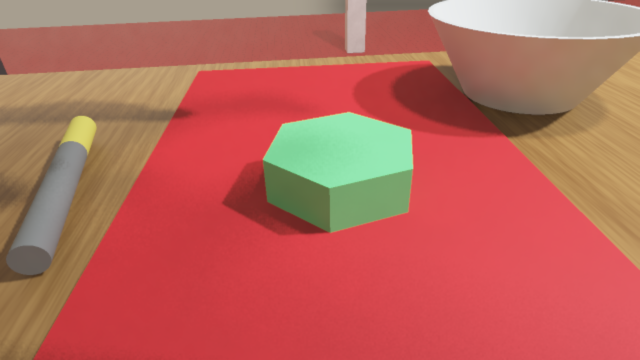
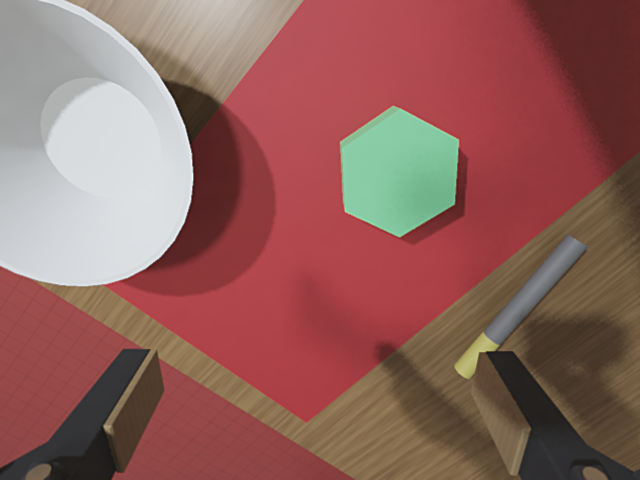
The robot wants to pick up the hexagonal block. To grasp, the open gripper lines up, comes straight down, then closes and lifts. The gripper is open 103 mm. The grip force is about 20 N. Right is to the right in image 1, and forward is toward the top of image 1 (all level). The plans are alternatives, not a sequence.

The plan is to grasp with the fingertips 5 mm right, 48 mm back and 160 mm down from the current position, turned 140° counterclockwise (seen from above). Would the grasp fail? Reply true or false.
true

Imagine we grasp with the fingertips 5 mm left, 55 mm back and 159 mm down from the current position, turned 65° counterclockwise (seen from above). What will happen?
It's held firmly, and lifts cleanly.

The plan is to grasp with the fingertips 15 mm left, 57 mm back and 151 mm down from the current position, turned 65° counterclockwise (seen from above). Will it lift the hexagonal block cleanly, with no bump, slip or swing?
Yes

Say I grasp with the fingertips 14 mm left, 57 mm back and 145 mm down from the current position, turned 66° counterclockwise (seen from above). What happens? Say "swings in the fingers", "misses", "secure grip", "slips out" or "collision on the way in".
misses

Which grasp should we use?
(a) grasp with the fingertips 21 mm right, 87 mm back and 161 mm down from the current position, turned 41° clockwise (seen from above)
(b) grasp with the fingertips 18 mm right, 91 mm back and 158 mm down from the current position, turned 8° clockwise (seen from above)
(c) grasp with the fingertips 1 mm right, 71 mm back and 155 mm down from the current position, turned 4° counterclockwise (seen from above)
(c)

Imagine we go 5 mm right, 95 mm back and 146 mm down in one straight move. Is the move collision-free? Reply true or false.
true
